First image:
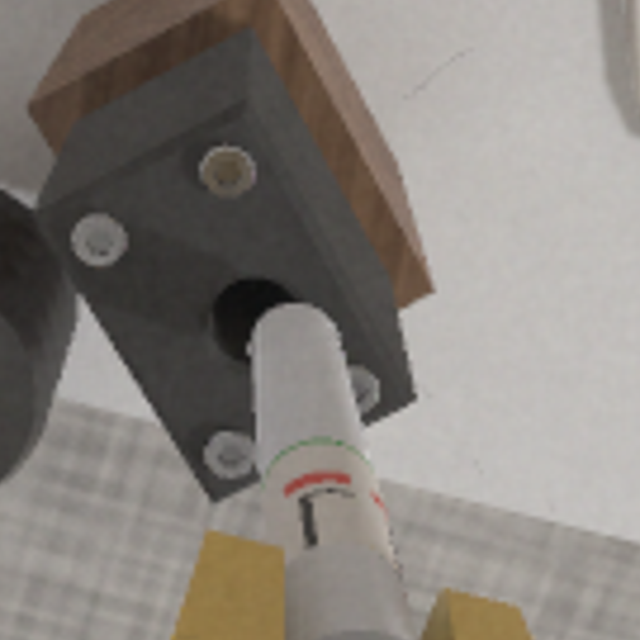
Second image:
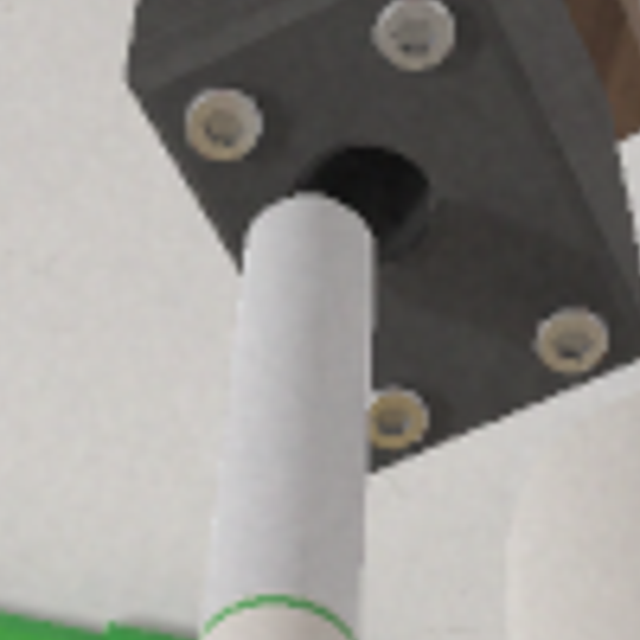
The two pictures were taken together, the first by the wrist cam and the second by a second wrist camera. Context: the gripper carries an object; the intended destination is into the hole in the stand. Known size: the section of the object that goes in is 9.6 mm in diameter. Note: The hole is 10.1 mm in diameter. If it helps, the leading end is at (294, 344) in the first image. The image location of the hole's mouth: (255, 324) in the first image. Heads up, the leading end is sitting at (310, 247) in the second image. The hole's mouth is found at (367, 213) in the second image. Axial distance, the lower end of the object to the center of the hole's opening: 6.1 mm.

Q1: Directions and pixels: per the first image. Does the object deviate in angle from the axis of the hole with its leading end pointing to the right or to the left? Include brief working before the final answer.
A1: Leading end at (294, 344)
50 mm back along its center line: (322, 511)
If it were straight, that would be at (303, 546)
The difference has a component of 19.3 px to the right
At about 12.44 px/mm, that's 19.3 / 12.44 = 1.6 mm
Its back end leans asin(1.6 / 50) = 2° that way, so its leading end points to the left
Answer: left

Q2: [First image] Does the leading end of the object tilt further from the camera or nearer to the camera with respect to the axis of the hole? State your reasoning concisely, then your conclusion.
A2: If it were straight, the object would be seen about 19° from end-on
It's seen about 16° from end-on
Its back end leans 19 - 16 = 3° nearer to the camera, so its leading end points further from the camera
Answer: further
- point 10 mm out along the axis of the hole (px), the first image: (254, 354)
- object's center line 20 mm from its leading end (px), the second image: (298, 404)
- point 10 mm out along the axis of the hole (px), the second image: (368, 277)
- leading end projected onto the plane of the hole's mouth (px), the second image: (311, 208)
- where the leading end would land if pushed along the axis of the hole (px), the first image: (293, 326)

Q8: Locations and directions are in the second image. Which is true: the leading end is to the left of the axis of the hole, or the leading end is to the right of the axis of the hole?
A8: left

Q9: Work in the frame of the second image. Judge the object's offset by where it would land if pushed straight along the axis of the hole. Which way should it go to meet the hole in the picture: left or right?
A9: Right

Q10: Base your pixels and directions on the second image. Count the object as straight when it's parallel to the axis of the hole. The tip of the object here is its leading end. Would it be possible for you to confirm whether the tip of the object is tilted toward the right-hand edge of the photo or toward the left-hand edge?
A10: It is tilted toward the right-hand edge.

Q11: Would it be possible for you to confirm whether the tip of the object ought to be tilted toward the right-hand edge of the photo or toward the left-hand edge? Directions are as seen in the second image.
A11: It ought to be tilted toward the left-hand edge.
